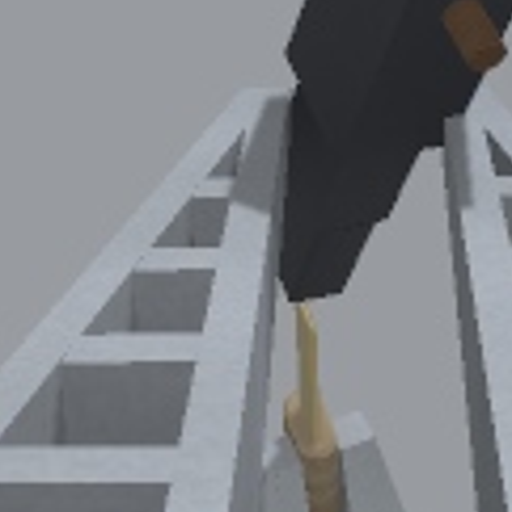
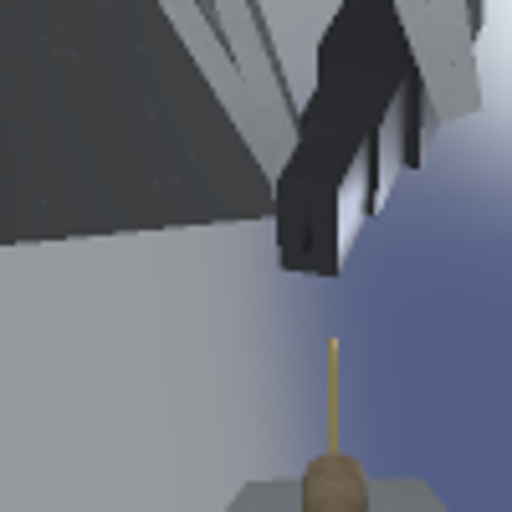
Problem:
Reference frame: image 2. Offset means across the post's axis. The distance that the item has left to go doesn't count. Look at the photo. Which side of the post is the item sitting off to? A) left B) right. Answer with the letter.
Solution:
A

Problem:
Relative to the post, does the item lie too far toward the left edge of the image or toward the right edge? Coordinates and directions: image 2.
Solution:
It lies too far toward the left edge.

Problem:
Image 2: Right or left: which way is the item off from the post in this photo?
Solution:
It's off to the left.

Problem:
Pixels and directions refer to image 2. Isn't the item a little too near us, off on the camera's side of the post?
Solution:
Yes

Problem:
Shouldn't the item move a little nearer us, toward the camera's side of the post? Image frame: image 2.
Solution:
No

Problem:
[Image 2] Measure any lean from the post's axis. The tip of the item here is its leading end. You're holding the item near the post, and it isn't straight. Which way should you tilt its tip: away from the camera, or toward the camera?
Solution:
toward

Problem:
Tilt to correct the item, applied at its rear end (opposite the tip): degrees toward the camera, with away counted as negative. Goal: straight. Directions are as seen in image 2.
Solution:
-7°

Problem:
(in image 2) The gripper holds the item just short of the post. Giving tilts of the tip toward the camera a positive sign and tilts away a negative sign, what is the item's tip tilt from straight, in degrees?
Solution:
-7°

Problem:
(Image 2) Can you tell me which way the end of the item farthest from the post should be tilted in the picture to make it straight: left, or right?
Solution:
Left
